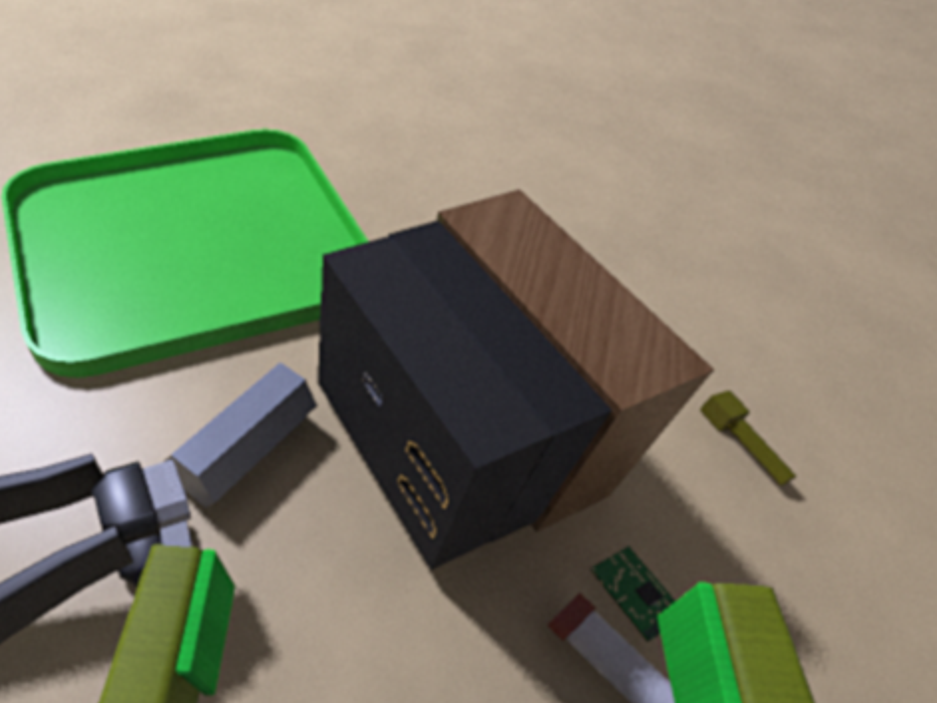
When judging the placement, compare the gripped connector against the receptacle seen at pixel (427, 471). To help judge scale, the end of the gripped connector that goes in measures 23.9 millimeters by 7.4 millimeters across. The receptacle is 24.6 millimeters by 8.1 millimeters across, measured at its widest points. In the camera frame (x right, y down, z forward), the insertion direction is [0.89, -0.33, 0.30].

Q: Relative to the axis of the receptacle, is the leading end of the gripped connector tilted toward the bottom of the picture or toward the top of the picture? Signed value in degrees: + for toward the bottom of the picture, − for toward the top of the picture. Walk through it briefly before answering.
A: Leading end at (181, 486)
20 mm back along its center line: (123, 504)
If it were straight, that would be at (124, 507)
The difference has a component of 3.3 px toward the top of the picture
At about 2.93 px/mm, that's 3.3 / 2.93 = 1.1 mm
Its tail end leans asin(1.1 / 20) = 3° that way, so its leading end points toward the bottom of the picture
Answer: 3
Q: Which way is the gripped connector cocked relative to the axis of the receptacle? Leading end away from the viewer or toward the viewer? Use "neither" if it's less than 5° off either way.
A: neither
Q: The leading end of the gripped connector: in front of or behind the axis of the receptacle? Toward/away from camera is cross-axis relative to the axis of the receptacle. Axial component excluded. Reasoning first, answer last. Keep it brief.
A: Leading end at (181, 486), receptacle at (427, 471)
Gap along the axis ≈ 77.5 mm
Pushed straight in, it lands at (374, 412)
Its miss has a component of 26.2 px away from the viewer
Scale that way ≈ 1.03 px/mm
Offset = 26.2 / 1.03 = 25.4 mm
Answer: behind
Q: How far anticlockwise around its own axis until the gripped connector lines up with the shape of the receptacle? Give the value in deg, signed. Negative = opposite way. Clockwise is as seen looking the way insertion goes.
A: -4
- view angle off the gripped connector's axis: 87°
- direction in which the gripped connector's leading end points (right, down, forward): [0.91, -0.28, 0.32]
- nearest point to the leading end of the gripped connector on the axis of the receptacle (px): (213, 562)
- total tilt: 3°
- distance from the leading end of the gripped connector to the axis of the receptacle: 37.2 mm
